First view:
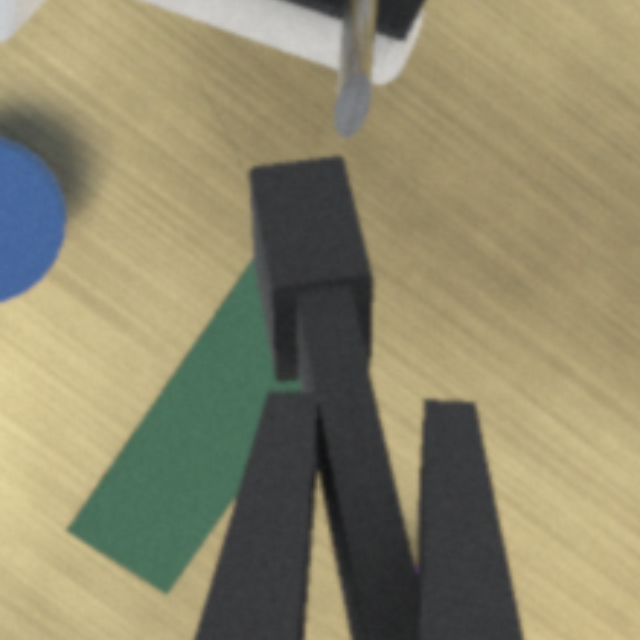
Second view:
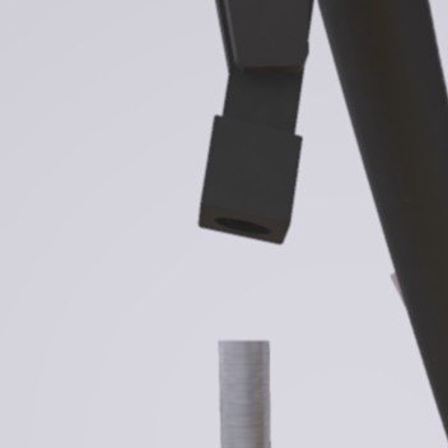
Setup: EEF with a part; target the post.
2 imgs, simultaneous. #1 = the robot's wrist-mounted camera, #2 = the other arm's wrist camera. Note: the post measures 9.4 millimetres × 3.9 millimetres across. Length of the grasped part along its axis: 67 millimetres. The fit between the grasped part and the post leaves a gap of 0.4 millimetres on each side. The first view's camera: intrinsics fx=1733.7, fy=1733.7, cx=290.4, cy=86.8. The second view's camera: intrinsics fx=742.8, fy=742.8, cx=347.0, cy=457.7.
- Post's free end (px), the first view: x=352, y=105
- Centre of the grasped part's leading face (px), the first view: x=297, y=208
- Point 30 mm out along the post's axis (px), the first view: x=340, y=276
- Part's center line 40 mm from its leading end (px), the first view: x=368, y=541
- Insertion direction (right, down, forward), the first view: [0.07, -0.56, 0.82]
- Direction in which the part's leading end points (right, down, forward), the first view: [-0.16, -0.69, 0.71]
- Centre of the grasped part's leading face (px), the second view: x=243, y=226
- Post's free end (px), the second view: x=243, y=340
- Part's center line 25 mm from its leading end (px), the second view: x=263, y=94
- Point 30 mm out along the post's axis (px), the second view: x=241, y=171
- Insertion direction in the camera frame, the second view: [0.00, 0.99, 0.12]
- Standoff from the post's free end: 1.96 cm
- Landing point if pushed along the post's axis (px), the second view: x=245, y=339
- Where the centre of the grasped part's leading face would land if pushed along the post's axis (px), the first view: x=308, y=103
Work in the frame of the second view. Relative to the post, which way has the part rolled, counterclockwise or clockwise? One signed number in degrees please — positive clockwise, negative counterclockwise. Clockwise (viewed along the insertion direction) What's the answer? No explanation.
-13
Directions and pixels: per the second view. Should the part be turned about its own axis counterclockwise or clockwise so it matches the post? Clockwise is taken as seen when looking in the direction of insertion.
Clockwise
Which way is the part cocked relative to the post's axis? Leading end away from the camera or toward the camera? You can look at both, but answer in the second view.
Toward
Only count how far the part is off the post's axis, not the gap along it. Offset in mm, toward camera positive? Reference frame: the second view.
5.0 mm
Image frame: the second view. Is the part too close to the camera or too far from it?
Too close
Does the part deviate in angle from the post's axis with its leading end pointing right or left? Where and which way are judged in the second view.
Left
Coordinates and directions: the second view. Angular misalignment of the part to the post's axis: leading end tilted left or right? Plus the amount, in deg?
Left, 9 degrees
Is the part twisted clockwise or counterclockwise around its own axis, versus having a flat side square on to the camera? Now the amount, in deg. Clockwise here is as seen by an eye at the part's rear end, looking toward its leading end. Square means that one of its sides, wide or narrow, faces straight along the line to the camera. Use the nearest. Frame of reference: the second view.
Counterclockwise, 2 degrees
